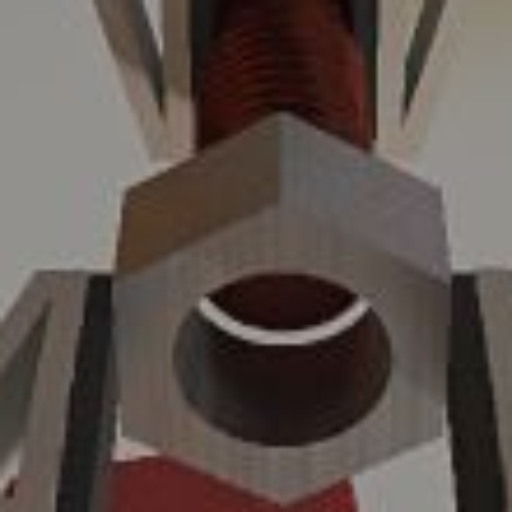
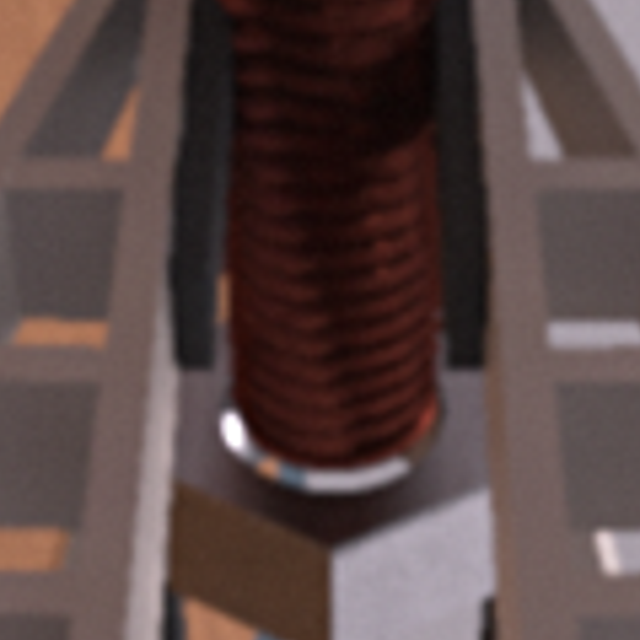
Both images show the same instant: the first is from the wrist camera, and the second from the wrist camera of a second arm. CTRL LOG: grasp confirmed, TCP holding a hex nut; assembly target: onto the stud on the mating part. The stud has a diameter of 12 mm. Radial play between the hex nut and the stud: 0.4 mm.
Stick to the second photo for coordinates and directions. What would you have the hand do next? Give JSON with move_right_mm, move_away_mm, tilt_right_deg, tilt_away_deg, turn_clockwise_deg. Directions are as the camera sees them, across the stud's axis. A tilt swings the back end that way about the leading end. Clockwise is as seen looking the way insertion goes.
{"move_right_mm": 0.0, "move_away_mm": 0.0, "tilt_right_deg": 0, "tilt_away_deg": 0, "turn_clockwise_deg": 0}
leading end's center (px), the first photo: (283, 262)
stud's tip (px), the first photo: (283, 261)
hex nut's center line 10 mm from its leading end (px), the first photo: (282, 360)
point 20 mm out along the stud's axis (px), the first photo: (284, 471)
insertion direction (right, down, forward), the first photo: [0.00, -0.54, 0.84]
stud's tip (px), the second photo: (334, 403)
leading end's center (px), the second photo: (333, 406)
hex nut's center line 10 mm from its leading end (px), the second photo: (333, 518)
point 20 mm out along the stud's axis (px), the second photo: (335, 616)
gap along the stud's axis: 0.2 mm
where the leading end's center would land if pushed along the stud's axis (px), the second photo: (333, 403)
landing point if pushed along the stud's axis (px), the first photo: (283, 260)
